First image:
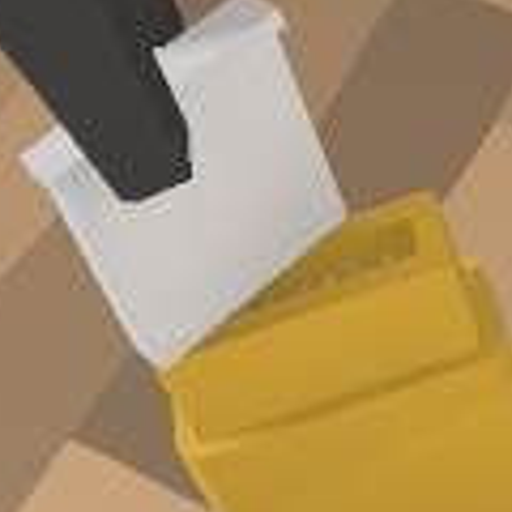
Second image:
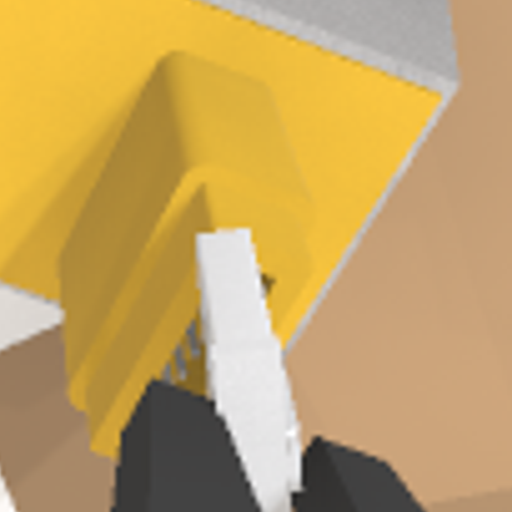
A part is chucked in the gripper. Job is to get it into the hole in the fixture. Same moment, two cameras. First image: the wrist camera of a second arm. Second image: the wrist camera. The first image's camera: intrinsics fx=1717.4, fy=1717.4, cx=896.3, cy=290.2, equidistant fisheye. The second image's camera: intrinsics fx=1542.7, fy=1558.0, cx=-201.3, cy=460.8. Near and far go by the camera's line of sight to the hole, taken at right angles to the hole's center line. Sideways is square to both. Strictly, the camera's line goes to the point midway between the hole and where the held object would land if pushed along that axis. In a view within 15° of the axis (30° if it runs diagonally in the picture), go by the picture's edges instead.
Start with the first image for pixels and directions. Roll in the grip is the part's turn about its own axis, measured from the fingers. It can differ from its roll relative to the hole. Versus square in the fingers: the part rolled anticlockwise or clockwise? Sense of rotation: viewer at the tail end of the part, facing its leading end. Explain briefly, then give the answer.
Across its leading end, its midline runs from [150, 361] to [334, 206]
Square in the fingers, that would run from [129, 321] to [360, 242]
So it's rolled about 32° anticlockwise
Final answer: Anticlockwise
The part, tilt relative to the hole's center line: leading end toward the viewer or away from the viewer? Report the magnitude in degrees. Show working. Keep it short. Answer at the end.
If it were straight, the part would be seen about 53° from end-on
It's seen about 51° from end-on
Its tail end leans 53 - 51 = 2° toward the viewer, so its leading end points away from the viewer
Final answer: 2 deg away
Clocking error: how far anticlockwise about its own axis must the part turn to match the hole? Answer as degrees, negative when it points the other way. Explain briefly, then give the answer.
Across its leading end, its midline runs from [150, 361] to [334, 206]
Matched to the hole, that would run from [129, 321] to [360, 242]
So it's rolled about 32° anticlockwise
Final answer: -32
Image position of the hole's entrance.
[294, 275]
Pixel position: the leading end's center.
[243, 282]
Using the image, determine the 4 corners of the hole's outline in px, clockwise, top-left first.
[175, 297], [409, 216], [418, 253], [178, 336]
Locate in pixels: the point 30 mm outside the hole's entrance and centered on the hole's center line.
[182, 20]
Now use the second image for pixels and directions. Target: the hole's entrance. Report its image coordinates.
[197, 361]
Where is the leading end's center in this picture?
[229, 330]
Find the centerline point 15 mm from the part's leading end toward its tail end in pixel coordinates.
[244, 408]
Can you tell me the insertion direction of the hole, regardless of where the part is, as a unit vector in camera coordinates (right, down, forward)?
[0.10, -0.59, 0.80]
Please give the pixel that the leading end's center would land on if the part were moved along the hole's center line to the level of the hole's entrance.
[229, 328]
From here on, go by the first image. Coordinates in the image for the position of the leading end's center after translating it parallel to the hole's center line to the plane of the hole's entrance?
[244, 284]
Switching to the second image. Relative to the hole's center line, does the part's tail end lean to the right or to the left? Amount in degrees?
2 deg left
